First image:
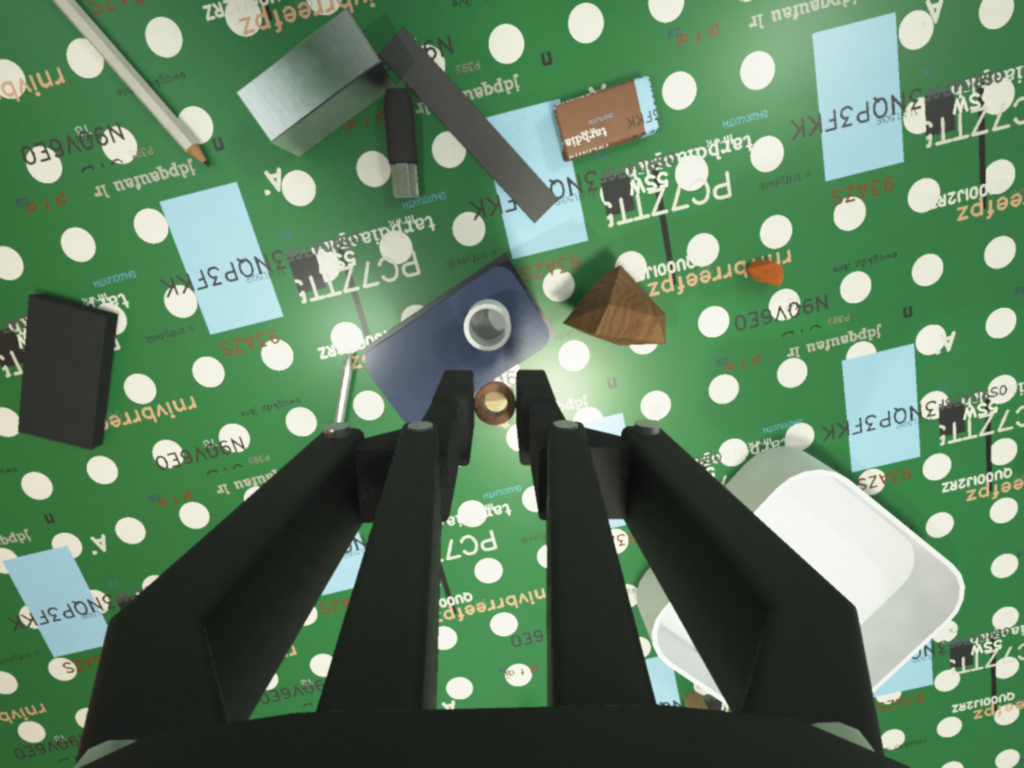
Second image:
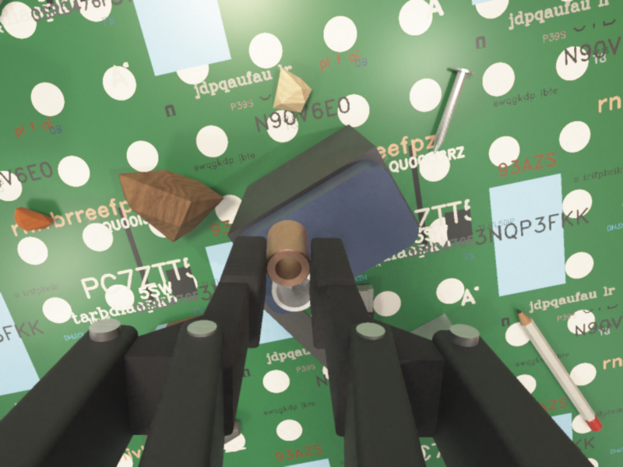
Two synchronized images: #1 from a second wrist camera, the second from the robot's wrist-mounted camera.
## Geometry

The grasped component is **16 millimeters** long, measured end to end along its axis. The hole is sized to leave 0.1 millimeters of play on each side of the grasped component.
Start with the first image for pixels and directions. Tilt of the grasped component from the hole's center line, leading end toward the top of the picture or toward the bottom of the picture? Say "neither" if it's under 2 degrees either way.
Down
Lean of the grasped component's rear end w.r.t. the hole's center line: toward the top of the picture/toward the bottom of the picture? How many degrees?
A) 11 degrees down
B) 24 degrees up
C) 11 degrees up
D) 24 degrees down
C
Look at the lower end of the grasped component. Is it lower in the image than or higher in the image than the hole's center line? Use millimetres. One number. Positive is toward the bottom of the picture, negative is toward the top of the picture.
21.4
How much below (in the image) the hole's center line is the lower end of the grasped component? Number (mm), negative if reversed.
21.4
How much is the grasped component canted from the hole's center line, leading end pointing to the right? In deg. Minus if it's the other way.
1
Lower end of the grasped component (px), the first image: (496, 400)
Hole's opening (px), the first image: (487, 327)
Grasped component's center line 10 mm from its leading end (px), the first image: (495, 402)
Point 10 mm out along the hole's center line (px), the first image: (486, 331)
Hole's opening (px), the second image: (294, 290)
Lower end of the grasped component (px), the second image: (287, 237)
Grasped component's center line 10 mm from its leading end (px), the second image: (288, 256)
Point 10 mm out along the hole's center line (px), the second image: (294, 304)
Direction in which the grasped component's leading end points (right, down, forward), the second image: [-0.04, -0.48, 0.87]
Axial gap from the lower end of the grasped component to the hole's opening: 9.1 mm
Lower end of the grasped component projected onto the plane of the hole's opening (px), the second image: (288, 228)
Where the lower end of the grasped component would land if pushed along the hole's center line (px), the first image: (496, 392)
